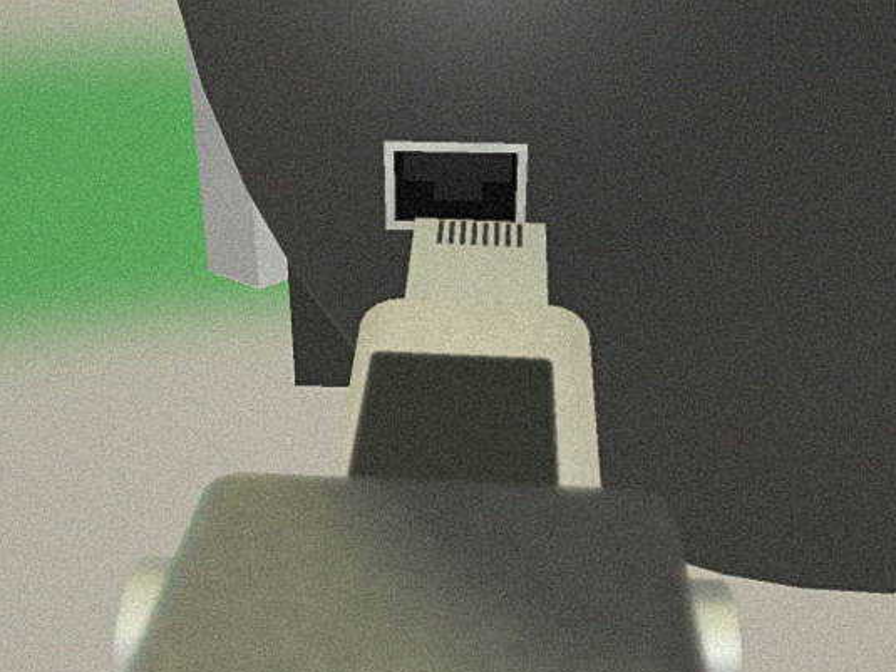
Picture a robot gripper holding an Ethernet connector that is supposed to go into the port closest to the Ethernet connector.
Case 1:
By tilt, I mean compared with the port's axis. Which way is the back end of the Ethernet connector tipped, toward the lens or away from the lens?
Away from the lens

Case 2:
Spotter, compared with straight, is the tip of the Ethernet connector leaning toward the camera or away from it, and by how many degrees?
Toward the camera, 17°

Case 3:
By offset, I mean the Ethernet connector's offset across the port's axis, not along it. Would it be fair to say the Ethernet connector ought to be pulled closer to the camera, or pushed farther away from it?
pulled

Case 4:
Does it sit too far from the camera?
Yes.

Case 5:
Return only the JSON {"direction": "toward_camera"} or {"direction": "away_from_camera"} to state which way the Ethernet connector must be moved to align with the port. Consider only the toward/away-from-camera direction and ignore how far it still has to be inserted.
{"direction": "toward_camera"}

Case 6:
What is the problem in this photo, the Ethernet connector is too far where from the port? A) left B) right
B

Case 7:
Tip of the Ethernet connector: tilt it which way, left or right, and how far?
2° to the left
